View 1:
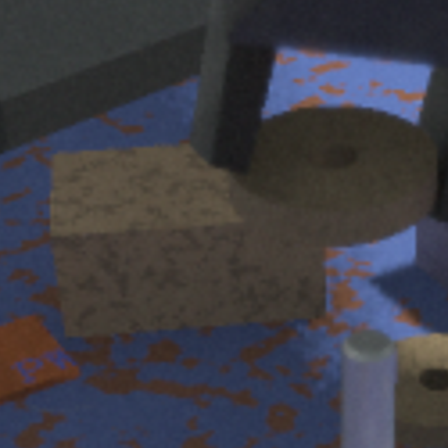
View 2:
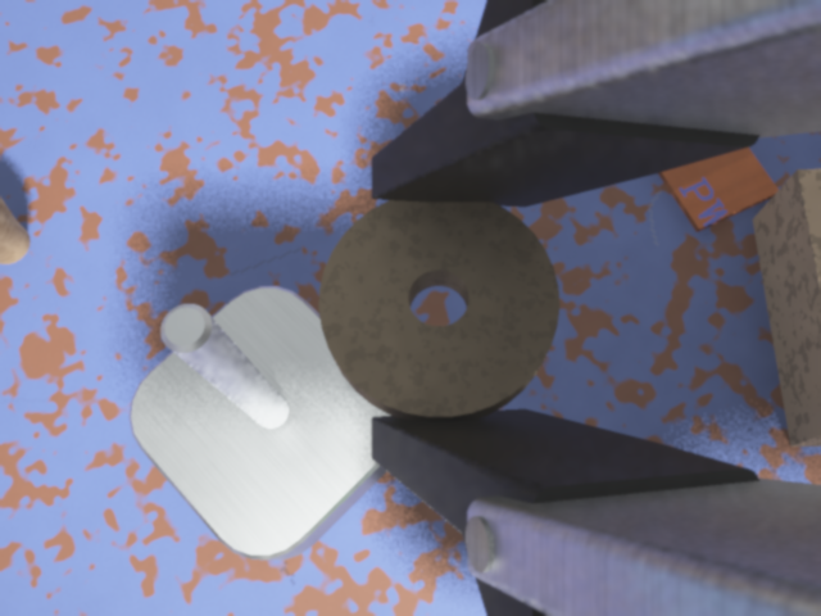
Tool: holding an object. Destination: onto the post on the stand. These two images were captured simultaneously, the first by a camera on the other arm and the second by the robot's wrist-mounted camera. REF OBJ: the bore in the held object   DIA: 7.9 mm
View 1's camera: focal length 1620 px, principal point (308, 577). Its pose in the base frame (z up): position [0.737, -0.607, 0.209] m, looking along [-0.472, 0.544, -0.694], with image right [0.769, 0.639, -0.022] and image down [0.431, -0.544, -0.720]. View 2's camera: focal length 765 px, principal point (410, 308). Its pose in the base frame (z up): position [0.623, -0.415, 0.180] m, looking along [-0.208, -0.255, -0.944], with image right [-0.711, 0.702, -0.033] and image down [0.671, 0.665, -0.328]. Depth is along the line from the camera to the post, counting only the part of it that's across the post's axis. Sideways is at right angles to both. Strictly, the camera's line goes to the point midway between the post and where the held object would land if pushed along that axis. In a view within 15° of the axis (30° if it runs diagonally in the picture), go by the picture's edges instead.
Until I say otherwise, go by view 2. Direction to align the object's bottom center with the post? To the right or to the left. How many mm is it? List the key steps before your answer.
Bottom at (438, 312), post at (184, 326)
Gap along the axis ≈ 2.1 mm
Pushed straight on, it lands at (438, 317)
Its miss has a component of 231.0 px to the right
Scale that way ≈ 7.11 px/mm
Offset = 231.0 / 7.11 = 32.5 mm
Answer: Left, 32.5 mm
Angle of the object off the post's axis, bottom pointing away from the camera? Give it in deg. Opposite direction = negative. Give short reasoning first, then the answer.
Bottom at (438, 312)
10 mm back along its center line: (438, 287)
If it were straight, that would be at (438, 287)
The difference has a component of 0.0 px further from the camera
At about 7.53 px/mm, that's 0.0 / 7.53 = 0.0 mm
Its back end leans asin(0.0 / 10) = 0° that way
Answer: 0
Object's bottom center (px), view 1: (332, 192)
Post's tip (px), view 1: (368, 341)
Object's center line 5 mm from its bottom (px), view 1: (332, 162)
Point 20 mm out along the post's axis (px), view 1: (369, 213)
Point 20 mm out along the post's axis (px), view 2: (131, 274)
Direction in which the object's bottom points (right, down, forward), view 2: [0.03, 0.33, 0.94]
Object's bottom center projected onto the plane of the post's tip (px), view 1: (333, 204)
